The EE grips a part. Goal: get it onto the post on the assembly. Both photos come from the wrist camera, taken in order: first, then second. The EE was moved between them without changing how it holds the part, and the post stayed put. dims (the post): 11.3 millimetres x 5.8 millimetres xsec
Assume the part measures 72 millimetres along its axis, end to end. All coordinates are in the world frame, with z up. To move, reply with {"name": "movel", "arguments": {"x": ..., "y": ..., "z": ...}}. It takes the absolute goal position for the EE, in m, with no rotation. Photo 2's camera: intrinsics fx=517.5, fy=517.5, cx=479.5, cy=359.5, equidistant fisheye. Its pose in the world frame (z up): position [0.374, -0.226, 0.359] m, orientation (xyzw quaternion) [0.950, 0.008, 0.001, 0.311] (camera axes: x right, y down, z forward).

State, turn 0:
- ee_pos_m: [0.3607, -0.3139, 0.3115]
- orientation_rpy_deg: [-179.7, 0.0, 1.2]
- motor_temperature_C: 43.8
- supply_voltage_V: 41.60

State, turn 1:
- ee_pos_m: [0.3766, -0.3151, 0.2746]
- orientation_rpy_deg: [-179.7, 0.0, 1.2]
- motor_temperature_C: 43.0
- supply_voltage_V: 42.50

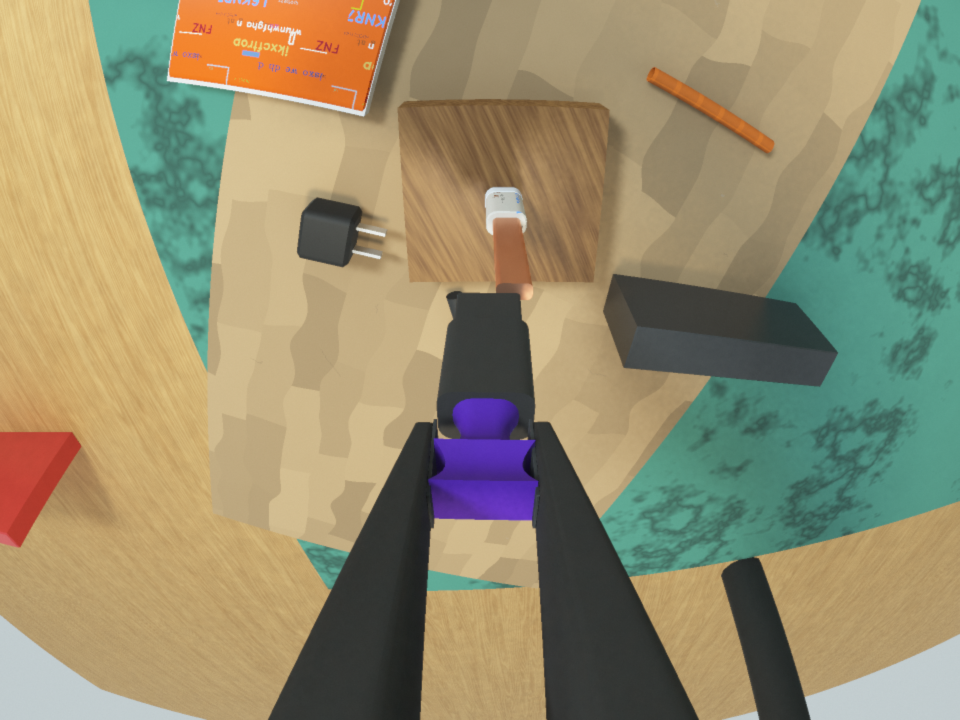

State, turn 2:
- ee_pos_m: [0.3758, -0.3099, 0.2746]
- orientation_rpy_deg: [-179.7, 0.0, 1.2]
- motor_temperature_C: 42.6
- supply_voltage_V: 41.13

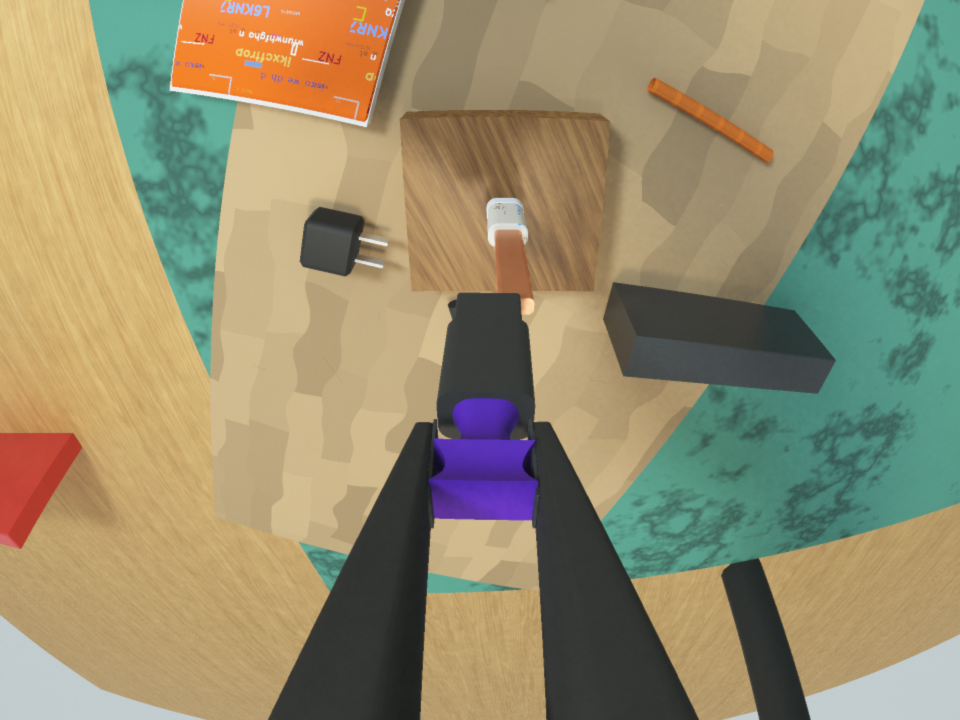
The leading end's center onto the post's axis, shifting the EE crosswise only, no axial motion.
{"name": "movel", "arguments": {"x": 0.3843, "y": -0.3085, "z": 0.2746}}

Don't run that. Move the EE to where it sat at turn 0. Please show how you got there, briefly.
Now at [0.3758, -0.3099, 0.2746]
Move by [-0.0151, -0.0040, 0.0369]
x: 0.3758 - 0.0151 = 0.3607
y: -0.3099 - 0.0040 = -0.3139
z: 0.2746 + 0.0369 = 0.3115
Final answer: {"name": "movel", "arguments": {"x": 0.3607, "y": -0.3139, "z": 0.3115}}
